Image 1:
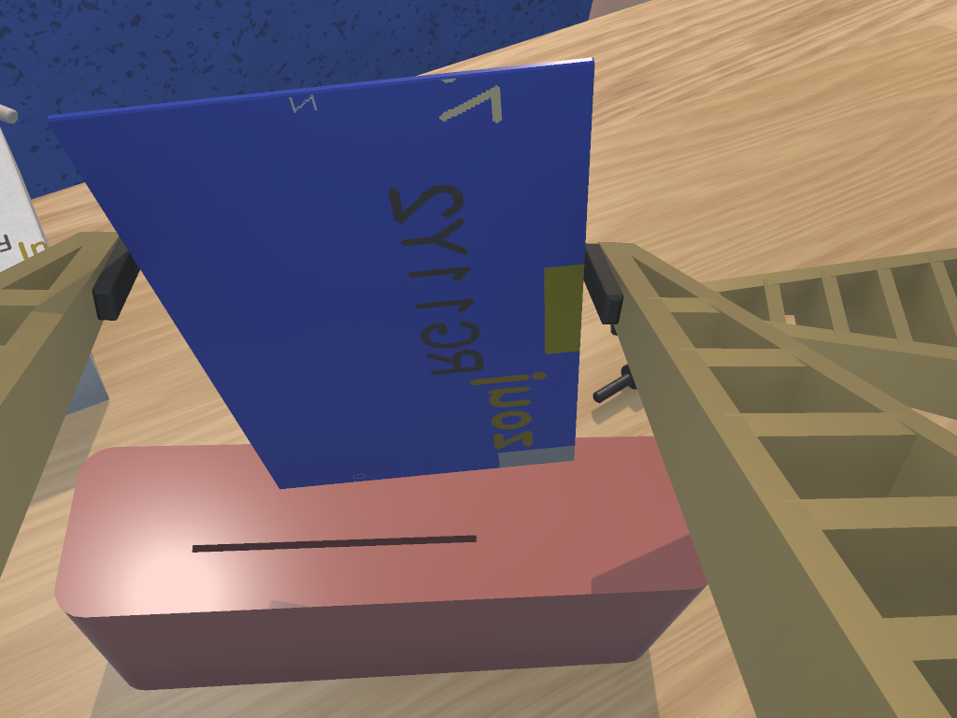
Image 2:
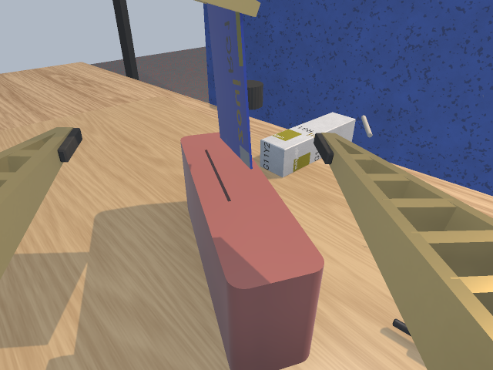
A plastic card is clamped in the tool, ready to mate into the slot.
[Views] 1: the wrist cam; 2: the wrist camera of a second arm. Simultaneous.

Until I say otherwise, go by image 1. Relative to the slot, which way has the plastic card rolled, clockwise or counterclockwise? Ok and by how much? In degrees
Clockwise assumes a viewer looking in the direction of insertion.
Clockwise, 1°
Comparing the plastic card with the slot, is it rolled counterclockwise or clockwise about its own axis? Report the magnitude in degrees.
Clockwise, 1°
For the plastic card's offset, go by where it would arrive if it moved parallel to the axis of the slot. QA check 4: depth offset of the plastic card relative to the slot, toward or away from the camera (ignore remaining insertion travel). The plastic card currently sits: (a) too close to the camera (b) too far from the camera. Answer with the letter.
b
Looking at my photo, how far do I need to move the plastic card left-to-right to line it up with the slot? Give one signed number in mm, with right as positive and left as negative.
-16 mm
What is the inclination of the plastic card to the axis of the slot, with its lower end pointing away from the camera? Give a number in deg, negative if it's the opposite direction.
1
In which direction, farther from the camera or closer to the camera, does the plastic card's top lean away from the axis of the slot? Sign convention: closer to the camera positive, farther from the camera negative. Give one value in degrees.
1
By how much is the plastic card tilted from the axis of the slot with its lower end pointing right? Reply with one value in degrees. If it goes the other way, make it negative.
10
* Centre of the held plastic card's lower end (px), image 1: (426, 473)
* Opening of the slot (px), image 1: (337, 543)
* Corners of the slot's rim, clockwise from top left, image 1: (197, 545), (472, 535), (472, 542), (196, 552)
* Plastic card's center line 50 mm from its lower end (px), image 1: (380, 309)
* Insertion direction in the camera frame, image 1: [-0.11, 0.57, 0.81]
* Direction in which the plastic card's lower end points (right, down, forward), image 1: [0.07, 0.55, 0.83]
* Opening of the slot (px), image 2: (216, 172)
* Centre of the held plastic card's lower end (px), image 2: (233, 151)
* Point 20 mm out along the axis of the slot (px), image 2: (214, 135)
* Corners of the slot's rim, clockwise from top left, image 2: (204, 150), (207, 150), (230, 199), (227, 200)
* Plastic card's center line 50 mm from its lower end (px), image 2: (223, 26)
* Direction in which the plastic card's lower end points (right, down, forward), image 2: [0.07, 0.93, 0.35]
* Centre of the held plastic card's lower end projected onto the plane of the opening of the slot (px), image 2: (234, 186)
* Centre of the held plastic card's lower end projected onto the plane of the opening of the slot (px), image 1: (421, 516)
